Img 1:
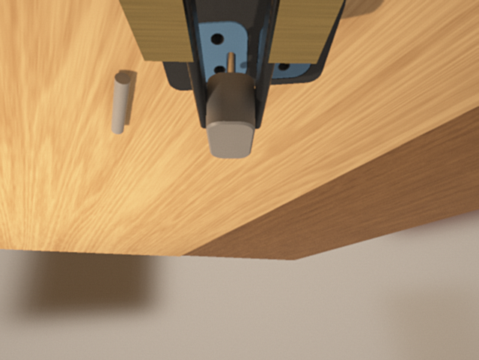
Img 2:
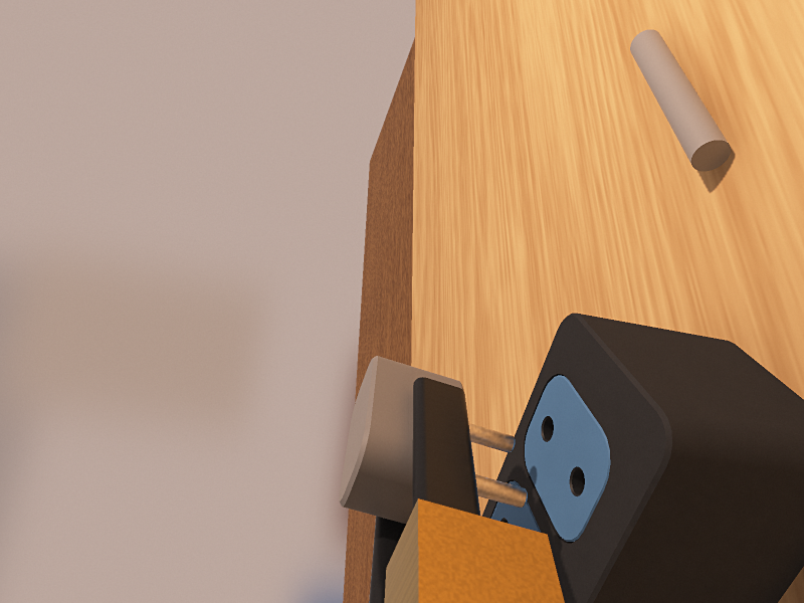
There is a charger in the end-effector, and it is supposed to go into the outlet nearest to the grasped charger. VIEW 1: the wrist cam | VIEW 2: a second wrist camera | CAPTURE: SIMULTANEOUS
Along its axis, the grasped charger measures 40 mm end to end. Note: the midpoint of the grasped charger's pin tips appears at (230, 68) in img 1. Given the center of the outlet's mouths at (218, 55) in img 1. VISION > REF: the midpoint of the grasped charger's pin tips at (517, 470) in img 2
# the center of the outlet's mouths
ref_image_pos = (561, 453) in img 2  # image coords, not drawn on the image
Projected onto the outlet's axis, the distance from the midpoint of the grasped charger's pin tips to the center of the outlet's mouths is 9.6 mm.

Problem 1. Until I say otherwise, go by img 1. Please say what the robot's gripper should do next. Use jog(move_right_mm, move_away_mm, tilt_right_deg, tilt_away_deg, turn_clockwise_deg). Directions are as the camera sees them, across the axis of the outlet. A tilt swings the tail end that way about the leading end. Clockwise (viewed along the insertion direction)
jog(-5.5, 0.7, 5, -9, -1)
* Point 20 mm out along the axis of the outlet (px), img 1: (220, 86)
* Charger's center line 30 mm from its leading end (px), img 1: (230, 124)
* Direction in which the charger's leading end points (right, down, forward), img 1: [0.00, -0.97, 0.25]
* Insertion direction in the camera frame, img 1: [-0.08, -0.91, 0.41]
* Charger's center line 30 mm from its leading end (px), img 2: (397, 435)
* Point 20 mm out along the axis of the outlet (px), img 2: (483, 444)
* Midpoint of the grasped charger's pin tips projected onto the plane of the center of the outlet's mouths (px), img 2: (554, 474)
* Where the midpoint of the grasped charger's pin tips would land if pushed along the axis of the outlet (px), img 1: (229, 53)

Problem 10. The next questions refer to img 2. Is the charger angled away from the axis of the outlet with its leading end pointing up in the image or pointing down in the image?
Down

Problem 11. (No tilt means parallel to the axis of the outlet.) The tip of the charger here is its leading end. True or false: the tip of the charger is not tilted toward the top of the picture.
True

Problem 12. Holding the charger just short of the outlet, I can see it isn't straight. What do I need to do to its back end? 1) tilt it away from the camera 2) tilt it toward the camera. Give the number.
2
